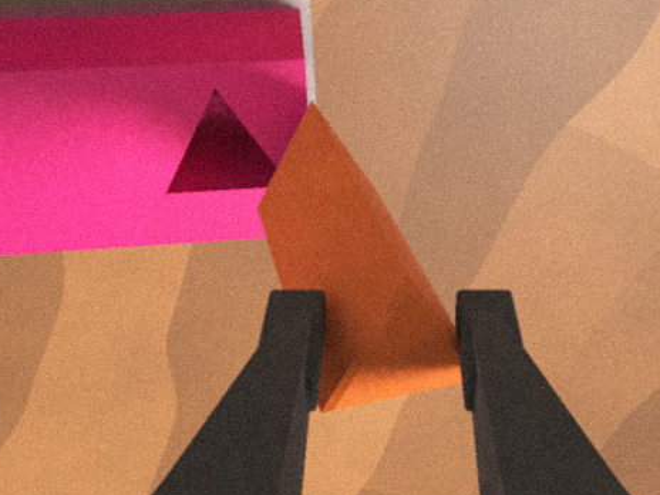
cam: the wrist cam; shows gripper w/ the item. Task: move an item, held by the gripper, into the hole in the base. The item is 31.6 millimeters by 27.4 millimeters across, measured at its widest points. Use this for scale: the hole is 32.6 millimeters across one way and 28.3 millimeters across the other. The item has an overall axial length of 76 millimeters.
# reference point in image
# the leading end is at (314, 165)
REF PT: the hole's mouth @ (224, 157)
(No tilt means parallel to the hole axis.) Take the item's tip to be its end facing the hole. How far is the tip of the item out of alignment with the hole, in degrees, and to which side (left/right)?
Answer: 10 degrees, left

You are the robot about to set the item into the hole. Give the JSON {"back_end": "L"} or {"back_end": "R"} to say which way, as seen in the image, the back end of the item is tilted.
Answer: {"back_end": "R"}

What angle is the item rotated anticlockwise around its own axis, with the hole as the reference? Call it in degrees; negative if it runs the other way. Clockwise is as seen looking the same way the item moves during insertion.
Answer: 0
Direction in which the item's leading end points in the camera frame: [-0.29, -0.54, 0.79]
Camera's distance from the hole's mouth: 20.2 cm
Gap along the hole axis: 5.0 mm
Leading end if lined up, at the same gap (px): (223, 166)
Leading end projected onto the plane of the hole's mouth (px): (313, 156)
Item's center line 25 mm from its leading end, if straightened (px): (319, 216)
